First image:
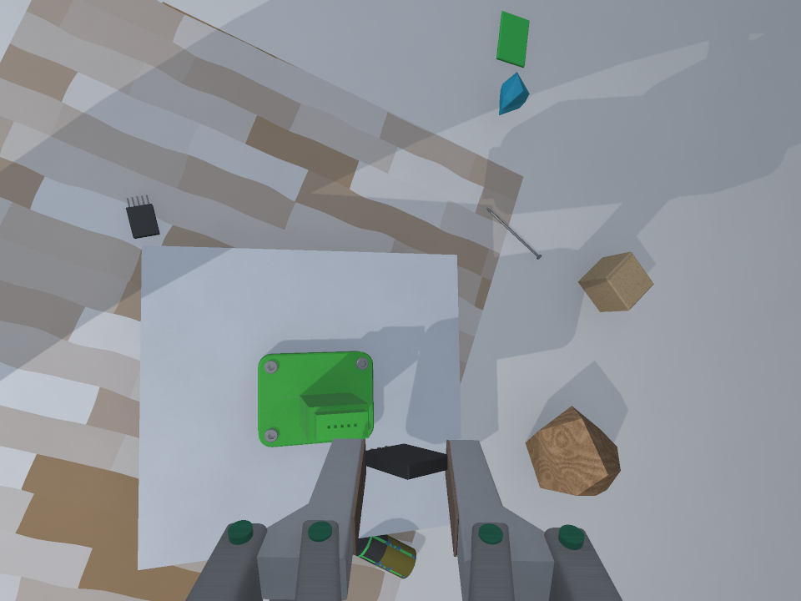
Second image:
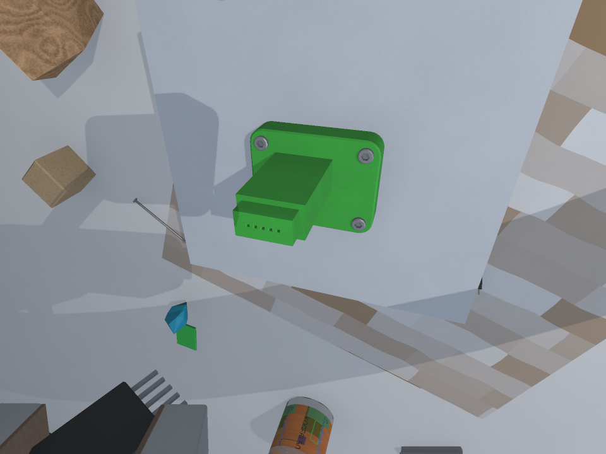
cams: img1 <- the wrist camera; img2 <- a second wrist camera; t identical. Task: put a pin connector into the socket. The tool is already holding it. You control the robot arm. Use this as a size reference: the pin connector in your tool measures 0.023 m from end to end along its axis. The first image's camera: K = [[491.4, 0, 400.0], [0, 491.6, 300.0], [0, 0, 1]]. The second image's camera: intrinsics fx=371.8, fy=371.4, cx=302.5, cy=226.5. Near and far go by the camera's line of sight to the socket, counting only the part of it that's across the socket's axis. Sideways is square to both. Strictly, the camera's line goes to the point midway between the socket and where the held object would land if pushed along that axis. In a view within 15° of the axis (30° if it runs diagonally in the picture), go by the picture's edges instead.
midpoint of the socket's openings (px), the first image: (342, 426)
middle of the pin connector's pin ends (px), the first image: (370, 450)
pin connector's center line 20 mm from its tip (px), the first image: (420, 464)
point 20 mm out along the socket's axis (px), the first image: (353, 437)
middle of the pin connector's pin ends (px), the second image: (171, 386)
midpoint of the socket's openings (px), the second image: (262, 228)
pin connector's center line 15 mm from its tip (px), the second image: (97, 445)
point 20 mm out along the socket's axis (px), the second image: (234, 268)
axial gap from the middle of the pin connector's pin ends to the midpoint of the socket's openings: 53.4 mm
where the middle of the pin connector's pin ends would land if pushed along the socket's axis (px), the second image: (268, 238)
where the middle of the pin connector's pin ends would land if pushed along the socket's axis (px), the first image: (337, 416)
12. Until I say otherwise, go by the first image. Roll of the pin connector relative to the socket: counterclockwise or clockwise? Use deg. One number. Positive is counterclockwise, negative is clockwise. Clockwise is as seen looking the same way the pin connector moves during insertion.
-1
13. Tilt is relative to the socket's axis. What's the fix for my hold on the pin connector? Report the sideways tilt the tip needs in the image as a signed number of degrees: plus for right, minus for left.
23°
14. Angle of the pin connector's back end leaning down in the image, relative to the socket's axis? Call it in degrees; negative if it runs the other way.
-1
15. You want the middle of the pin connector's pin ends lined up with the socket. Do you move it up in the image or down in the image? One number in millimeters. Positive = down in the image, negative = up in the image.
+3.5
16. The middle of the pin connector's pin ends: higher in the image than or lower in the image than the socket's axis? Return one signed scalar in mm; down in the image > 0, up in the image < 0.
-3.5
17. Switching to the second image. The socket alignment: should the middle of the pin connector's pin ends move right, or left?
left
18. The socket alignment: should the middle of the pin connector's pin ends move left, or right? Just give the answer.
left
